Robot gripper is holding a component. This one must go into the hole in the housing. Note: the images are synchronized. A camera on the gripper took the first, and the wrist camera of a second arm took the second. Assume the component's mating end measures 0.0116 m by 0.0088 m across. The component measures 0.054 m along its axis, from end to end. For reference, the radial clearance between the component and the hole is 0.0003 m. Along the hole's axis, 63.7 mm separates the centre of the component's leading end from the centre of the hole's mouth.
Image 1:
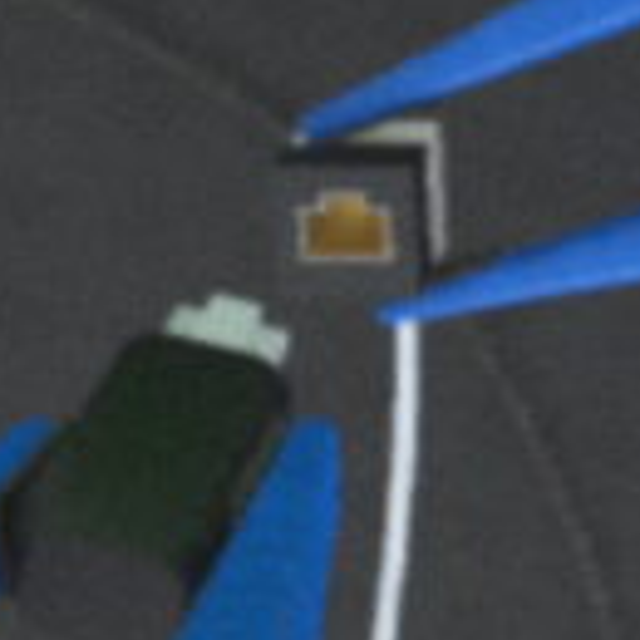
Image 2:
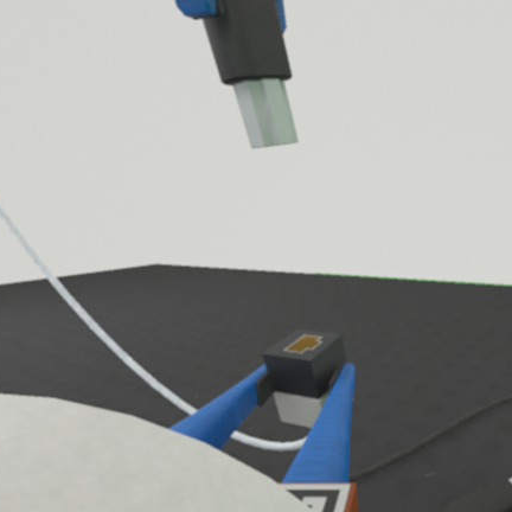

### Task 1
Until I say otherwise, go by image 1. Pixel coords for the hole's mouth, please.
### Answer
[345, 234]
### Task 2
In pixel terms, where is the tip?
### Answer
[228, 346]
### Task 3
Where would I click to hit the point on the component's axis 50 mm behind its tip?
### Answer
[113, 572]
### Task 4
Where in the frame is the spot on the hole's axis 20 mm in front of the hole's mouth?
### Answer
[318, 274]
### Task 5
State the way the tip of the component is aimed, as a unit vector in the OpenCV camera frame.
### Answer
[-0.05, -0.39, 0.92]
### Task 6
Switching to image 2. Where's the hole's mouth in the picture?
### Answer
[303, 343]
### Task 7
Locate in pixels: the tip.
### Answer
[275, 145]
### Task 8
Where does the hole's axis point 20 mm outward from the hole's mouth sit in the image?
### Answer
[291, 291]
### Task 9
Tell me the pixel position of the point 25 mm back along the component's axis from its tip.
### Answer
[245, 33]
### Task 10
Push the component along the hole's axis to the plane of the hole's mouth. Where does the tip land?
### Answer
[316, 343]
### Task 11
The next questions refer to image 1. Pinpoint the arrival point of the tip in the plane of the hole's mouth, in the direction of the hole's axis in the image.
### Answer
[336, 200]
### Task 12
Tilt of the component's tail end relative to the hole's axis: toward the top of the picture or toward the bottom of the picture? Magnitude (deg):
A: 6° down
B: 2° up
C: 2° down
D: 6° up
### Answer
C
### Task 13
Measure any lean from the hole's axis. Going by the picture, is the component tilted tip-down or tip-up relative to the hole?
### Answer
tip-up
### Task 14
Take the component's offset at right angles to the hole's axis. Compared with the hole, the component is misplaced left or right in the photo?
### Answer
Left
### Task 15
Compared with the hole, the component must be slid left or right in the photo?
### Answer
Right
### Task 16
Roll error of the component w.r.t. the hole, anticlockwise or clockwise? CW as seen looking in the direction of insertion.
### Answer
Clockwise
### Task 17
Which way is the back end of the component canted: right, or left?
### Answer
It's canted right.
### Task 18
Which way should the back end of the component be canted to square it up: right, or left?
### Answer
It should be canted left.
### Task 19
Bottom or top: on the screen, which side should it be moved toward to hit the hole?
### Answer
bottom
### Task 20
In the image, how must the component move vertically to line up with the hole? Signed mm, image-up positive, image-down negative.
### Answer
-5.2 mm
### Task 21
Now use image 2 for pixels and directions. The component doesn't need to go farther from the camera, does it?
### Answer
Yes, it does.
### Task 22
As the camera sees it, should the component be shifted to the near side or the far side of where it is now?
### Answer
the far side
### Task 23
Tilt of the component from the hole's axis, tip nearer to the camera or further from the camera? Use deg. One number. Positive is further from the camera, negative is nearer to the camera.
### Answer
1
